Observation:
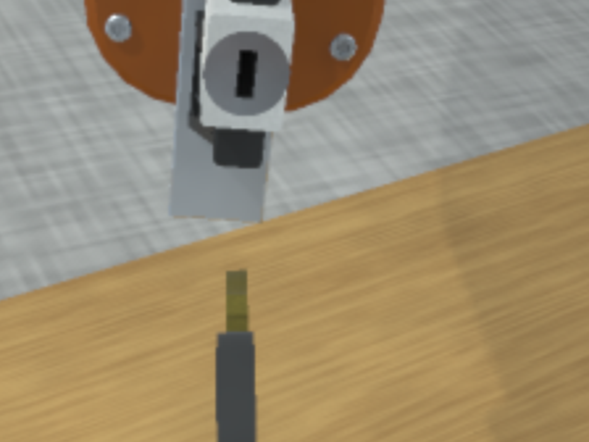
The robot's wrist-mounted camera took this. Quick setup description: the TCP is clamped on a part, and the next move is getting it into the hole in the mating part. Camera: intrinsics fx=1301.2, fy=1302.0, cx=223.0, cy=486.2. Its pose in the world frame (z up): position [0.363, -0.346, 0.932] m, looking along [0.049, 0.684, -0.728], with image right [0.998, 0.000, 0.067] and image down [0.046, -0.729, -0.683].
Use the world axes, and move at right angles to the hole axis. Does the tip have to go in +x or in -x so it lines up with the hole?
+x

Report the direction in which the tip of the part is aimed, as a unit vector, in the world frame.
[0.02, 0.99, -0.15]

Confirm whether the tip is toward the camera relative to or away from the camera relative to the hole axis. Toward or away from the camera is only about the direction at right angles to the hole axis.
Toward

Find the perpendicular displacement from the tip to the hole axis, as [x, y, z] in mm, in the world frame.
[2.5, -0.1, -0.5]

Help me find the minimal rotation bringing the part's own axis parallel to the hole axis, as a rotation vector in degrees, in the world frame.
[1, 0, 1]

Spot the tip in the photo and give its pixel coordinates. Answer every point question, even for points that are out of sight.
(237, 278)

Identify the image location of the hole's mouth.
(246, 74)

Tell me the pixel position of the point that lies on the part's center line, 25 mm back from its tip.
(238, 410)

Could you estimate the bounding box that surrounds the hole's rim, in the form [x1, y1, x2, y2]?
[234, 49, 258, 98]

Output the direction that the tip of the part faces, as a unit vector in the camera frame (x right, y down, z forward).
[0.00, -0.62, 0.79]

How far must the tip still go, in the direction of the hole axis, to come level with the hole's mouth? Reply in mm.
60.0 mm

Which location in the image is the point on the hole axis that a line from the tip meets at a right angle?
(259, 283)

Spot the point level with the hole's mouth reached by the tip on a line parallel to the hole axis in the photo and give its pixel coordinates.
(229, 69)
